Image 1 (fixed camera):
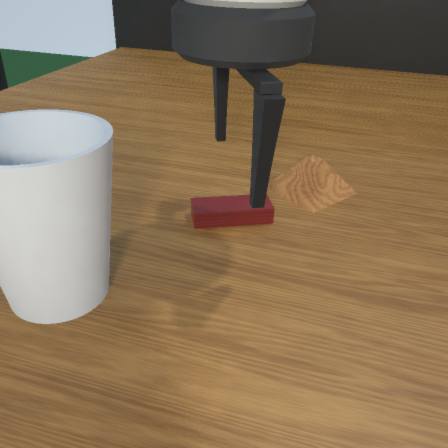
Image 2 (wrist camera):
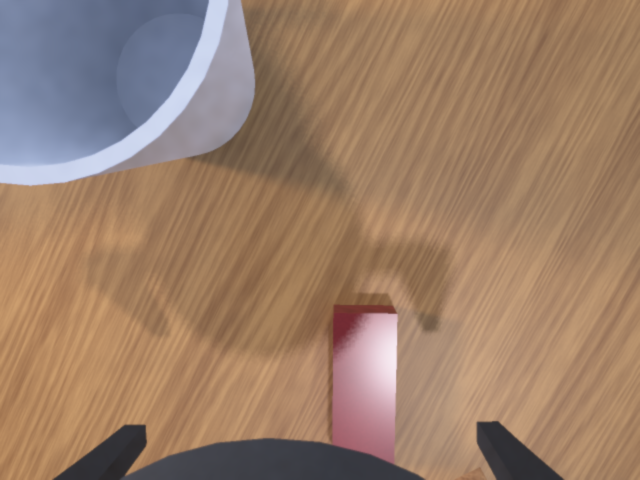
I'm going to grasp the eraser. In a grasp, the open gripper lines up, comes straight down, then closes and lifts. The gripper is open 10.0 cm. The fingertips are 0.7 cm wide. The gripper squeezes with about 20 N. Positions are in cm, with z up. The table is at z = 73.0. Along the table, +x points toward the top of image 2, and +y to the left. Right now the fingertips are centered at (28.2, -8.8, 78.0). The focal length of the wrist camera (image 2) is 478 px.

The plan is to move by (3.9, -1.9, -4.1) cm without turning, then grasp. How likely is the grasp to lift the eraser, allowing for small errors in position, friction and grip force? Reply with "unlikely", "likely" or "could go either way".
unlikely

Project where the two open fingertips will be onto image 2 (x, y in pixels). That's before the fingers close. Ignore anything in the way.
(232, 281) and (498, 276)

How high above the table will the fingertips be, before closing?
0.9 cm

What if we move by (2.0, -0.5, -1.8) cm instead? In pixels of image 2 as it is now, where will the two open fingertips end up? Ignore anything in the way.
(177, 352) and (476, 347)

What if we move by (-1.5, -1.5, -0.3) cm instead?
(198, 473) and (521, 472)
